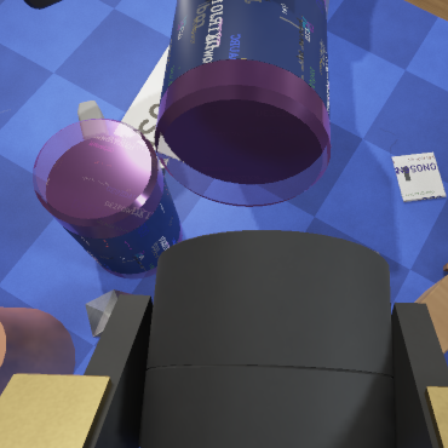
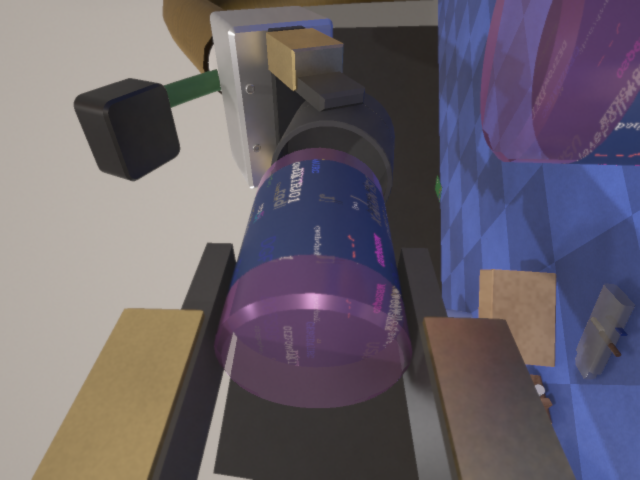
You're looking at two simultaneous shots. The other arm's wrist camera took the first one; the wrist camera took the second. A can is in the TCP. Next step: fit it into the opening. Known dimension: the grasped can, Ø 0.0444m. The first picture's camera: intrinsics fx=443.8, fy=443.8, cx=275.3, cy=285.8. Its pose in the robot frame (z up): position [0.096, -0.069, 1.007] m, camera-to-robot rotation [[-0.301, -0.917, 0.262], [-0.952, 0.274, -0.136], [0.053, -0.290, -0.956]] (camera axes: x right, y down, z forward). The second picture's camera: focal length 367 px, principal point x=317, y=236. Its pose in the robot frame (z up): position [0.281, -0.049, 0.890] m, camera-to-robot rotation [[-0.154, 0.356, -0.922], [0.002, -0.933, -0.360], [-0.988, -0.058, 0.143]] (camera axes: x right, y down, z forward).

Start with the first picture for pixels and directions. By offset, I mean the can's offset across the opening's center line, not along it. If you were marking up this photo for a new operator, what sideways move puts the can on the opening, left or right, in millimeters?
Right, 8.6 mm
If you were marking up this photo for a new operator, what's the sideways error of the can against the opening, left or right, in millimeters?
Left, 8.6 mm
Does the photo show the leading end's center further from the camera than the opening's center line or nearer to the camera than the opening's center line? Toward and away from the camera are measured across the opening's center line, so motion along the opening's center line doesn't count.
Further
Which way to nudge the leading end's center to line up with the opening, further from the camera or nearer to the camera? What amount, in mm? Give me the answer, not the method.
1.0 mm nearer
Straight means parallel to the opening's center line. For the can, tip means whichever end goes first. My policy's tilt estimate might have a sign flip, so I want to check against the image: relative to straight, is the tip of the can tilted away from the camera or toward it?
The tip is tilted toward the camera.
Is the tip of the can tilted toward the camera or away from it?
toward
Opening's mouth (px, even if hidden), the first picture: x=273, y=272
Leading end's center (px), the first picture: x=243, y=161
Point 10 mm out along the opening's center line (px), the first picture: x=274, y=232
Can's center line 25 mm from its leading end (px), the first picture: x=247, y=89
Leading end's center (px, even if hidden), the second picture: x=319, y=202
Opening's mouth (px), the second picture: x=330, y=180
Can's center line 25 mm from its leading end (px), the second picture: x=317, y=249
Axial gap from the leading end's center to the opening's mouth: 29.2 mm
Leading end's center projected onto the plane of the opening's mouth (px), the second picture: x=331, y=162
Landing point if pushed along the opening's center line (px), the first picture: x=236, y=271
